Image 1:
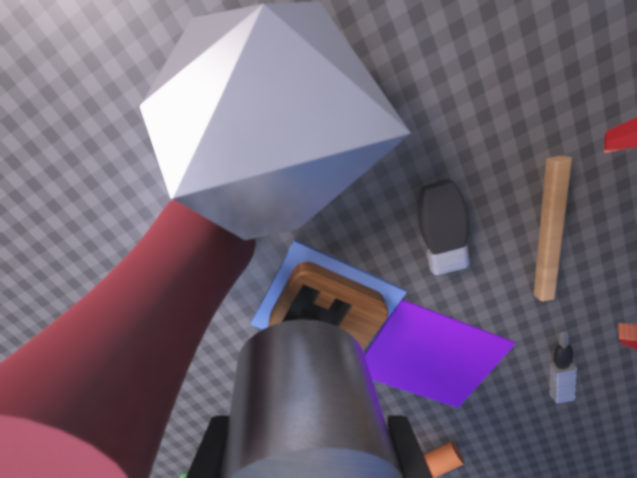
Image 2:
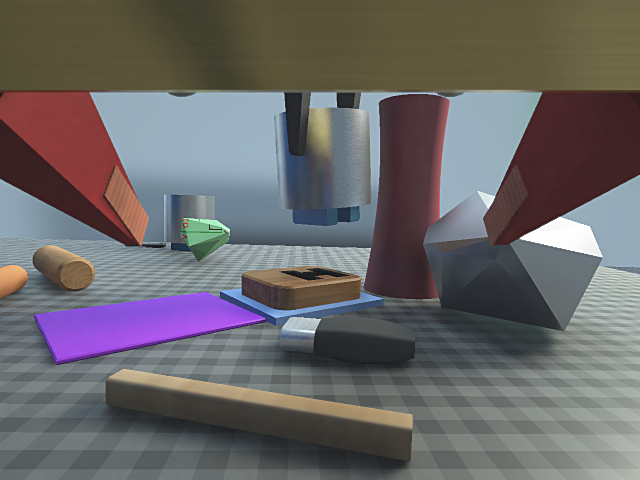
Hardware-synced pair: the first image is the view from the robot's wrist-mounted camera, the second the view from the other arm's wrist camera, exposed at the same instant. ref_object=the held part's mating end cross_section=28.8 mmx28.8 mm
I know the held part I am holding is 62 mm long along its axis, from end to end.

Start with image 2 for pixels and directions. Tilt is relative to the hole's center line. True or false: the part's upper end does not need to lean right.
false

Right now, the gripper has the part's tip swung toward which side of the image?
Right

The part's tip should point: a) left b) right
a

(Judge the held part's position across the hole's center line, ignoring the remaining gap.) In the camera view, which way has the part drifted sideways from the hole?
To the right

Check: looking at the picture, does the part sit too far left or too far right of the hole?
Too far right

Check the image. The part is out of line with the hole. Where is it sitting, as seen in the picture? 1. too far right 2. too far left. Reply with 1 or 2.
1

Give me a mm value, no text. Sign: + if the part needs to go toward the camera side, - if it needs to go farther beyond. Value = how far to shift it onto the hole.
5.3

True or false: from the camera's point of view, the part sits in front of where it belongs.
False

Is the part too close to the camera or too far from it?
Too far

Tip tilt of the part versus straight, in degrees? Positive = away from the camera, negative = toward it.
+4°

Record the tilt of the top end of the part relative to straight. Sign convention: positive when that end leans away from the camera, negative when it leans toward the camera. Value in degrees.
-4°

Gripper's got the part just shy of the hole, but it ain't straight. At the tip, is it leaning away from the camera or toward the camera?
Away
